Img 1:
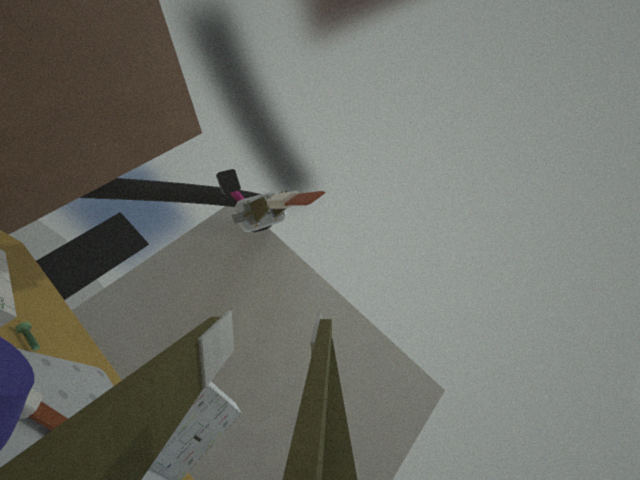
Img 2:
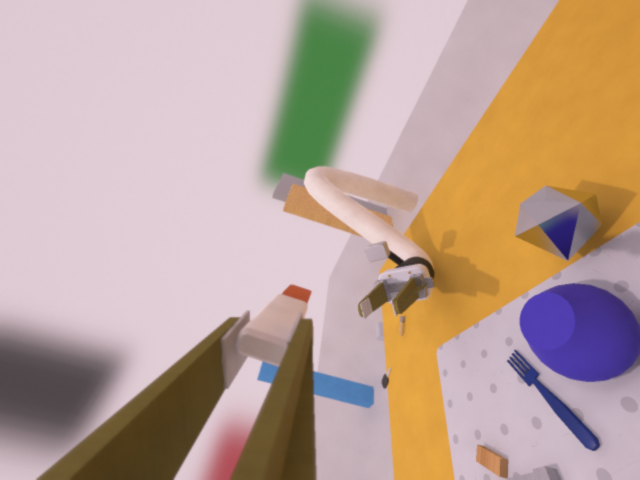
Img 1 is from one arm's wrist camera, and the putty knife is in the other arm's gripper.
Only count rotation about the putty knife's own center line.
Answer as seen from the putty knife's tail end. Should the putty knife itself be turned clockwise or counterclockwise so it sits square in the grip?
Counterclockwise
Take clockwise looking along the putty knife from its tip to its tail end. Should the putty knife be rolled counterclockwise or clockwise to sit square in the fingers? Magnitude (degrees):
Clockwise, 17.8°
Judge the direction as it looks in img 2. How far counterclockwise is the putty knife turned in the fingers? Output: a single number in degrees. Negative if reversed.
-17.8
